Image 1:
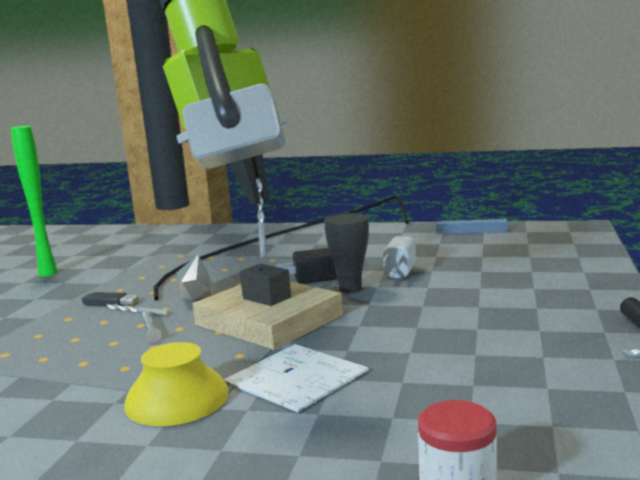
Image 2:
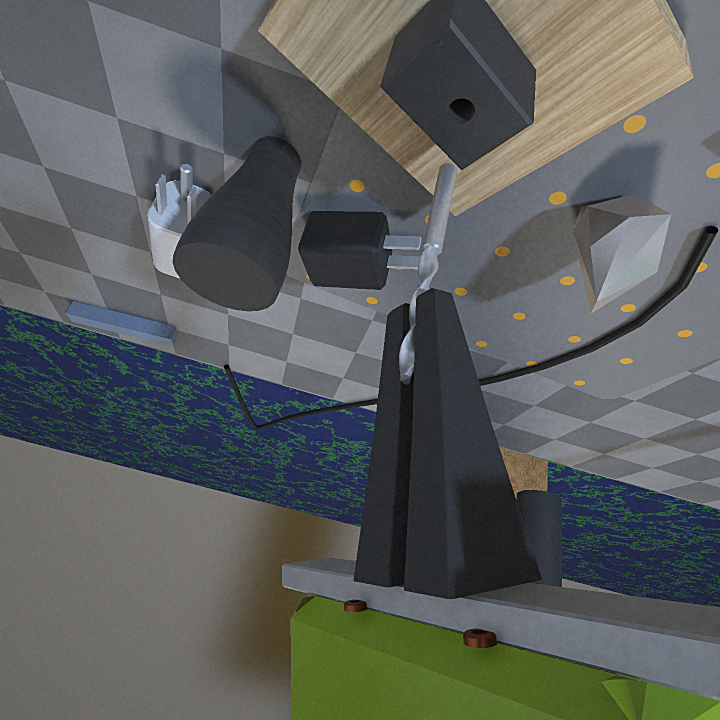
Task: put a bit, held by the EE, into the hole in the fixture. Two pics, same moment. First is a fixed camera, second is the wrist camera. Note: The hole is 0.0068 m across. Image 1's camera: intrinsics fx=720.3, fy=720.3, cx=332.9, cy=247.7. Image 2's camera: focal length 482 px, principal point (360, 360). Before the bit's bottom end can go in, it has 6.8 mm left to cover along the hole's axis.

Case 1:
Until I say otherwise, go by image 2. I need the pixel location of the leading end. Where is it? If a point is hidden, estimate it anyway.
(448, 169)
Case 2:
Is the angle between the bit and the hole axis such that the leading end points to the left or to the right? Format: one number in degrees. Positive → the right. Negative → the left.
1.4
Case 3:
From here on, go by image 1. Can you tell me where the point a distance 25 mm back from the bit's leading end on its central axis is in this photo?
(261, 226)
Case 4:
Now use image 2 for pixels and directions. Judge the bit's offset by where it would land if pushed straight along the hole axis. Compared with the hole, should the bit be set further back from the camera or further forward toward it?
Further forward
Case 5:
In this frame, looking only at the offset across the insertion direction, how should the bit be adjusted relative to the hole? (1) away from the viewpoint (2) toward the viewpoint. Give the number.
2
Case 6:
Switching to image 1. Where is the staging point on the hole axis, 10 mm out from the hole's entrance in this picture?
(261, 257)
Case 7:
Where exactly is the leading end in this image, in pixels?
(263, 256)
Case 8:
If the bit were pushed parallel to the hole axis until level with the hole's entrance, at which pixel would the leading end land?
(264, 264)
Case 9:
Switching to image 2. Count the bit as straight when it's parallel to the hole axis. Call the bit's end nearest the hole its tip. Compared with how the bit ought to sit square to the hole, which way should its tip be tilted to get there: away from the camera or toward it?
Away from the camera
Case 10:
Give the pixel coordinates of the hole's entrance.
(461, 111)
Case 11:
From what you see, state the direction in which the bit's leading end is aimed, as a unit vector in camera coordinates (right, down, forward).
[0.22, -0.87, 0.44]
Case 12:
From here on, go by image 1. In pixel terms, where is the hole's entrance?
(262, 269)
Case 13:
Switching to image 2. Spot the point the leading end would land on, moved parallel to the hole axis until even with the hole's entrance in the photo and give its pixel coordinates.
(451, 152)
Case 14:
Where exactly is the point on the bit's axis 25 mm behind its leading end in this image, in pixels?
(433, 240)
